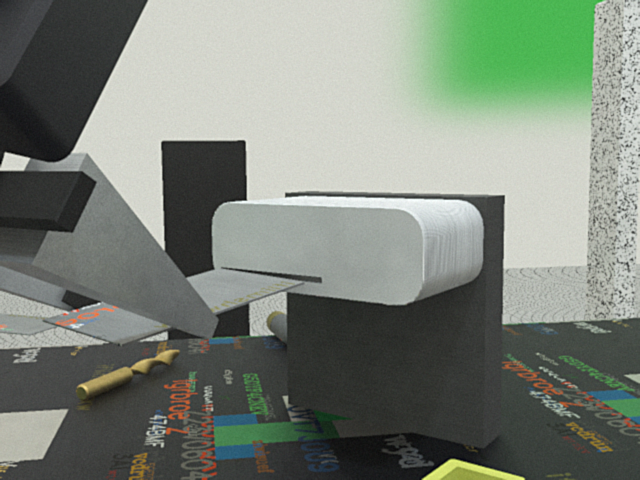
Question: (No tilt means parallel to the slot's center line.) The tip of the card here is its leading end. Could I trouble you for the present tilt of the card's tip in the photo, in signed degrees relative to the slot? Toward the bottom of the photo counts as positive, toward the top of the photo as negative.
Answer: -4.2°
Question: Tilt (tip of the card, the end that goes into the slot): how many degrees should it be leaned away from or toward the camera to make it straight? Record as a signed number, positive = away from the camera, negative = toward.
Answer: 9.6°
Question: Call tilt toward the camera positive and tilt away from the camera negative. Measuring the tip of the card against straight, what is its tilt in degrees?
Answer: +9.6°
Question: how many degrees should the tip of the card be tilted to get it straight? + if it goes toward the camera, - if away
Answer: -9.6°
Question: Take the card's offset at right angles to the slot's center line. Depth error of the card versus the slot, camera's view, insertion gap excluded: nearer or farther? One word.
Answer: farther
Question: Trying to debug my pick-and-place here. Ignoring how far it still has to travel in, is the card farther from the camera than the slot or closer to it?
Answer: Farther
